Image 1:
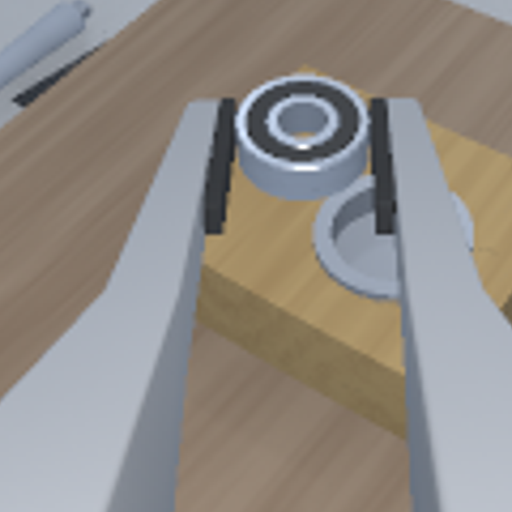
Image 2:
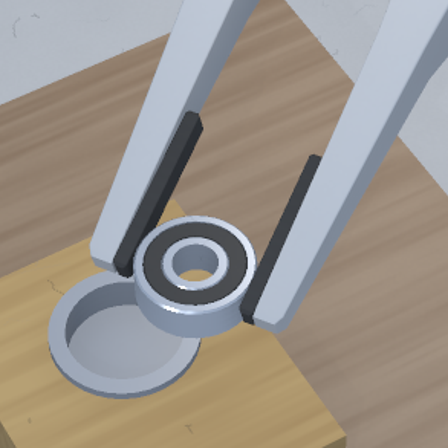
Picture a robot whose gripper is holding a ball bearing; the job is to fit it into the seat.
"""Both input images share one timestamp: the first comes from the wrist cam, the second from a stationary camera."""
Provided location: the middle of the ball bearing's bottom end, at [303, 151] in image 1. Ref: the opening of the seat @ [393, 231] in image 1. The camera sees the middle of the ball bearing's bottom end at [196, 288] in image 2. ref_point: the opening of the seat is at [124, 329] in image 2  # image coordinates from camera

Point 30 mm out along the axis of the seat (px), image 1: [400, 83]
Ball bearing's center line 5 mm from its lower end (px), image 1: [302, 125]
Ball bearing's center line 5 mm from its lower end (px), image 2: [195, 267]
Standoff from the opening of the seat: 18 mm
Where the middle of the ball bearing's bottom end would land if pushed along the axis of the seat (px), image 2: [198, 358]
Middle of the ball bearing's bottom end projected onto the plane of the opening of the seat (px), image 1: [306, 232]
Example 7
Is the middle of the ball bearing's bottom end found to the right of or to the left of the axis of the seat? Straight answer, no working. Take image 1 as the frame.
Left
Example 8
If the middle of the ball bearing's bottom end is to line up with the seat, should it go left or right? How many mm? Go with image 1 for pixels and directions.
Right, 13 mm
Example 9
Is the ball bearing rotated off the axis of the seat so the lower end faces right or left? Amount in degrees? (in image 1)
0°
